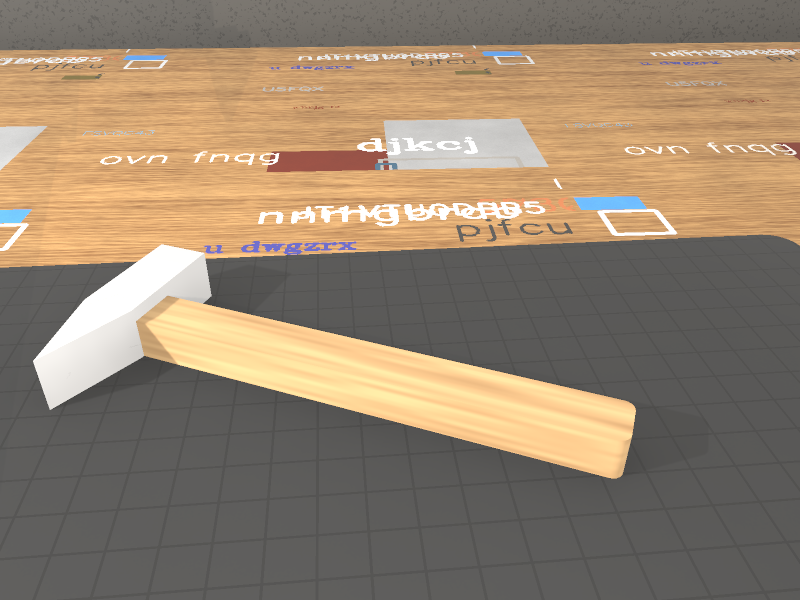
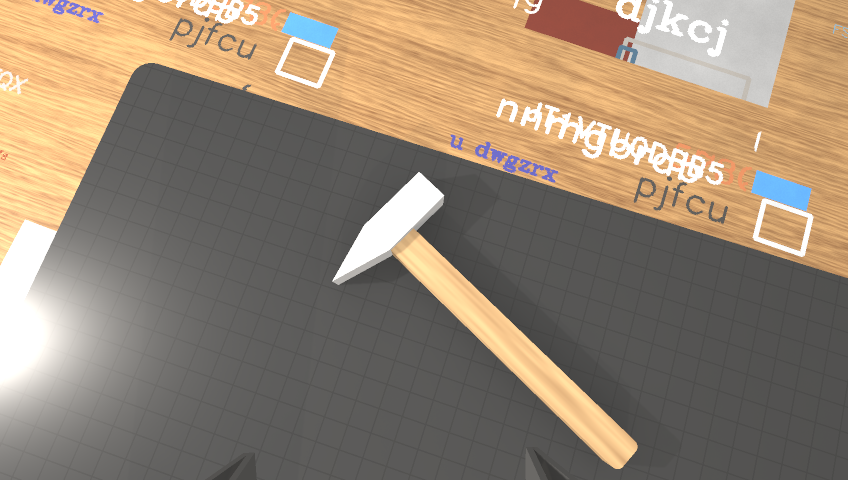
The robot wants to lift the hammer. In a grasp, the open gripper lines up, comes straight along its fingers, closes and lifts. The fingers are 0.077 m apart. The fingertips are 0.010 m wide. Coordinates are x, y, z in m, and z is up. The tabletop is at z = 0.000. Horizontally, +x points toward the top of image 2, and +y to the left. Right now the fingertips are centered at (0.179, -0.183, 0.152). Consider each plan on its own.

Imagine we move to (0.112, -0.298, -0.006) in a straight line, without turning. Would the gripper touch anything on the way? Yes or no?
Yes

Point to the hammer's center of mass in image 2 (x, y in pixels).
(407, 240)

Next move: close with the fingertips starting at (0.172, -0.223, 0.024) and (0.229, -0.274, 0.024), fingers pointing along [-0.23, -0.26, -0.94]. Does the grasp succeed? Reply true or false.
false

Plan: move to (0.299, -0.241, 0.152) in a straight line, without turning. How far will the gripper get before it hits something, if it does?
All the way

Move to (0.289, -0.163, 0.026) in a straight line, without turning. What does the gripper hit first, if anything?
Nothing
